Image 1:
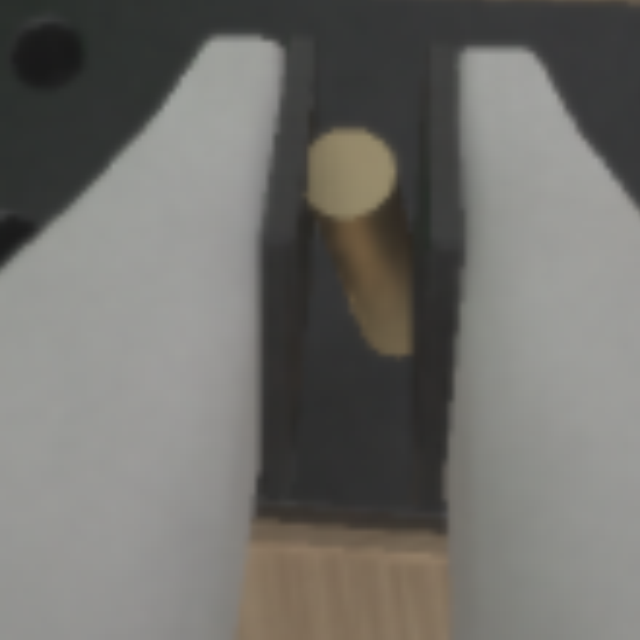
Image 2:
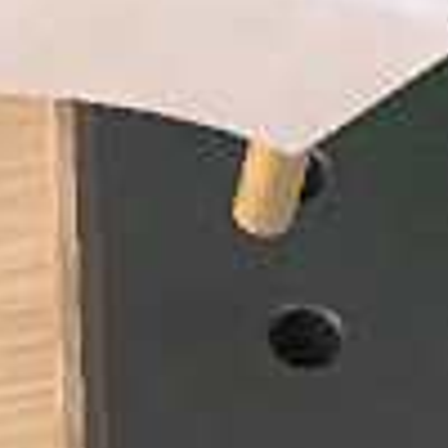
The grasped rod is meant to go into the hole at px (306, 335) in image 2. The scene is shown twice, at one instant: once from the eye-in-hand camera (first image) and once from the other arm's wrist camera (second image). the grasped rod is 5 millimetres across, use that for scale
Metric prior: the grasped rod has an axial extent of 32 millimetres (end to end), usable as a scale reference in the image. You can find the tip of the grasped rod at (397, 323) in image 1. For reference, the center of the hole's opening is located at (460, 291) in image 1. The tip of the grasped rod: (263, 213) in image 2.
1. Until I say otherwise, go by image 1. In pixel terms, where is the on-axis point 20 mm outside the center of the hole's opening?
(471, 210)
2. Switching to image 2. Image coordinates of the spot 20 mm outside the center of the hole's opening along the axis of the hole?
(361, 185)
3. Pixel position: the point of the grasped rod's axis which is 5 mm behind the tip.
(274, 169)
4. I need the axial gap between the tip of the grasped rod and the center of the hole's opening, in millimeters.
10.6 mm
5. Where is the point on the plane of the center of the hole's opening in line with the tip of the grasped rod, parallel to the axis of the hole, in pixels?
(238, 291)
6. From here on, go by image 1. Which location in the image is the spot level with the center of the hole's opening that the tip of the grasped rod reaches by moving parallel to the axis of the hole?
(397, 357)
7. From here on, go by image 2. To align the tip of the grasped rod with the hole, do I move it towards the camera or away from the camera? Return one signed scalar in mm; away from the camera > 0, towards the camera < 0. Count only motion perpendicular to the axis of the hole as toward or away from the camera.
-2.4
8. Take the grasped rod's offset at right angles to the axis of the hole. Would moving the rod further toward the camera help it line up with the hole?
Yes
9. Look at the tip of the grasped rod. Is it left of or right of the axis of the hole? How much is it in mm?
left, 6.9 mm
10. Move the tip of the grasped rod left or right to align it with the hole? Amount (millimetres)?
right, 6.9 mm
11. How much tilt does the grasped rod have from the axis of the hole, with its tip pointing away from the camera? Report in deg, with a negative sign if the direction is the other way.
-4
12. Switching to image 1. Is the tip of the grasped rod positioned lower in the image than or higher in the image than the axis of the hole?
lower
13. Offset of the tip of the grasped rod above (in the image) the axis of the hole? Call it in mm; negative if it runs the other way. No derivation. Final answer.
-5.3
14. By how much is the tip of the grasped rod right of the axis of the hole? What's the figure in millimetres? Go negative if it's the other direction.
-4.9
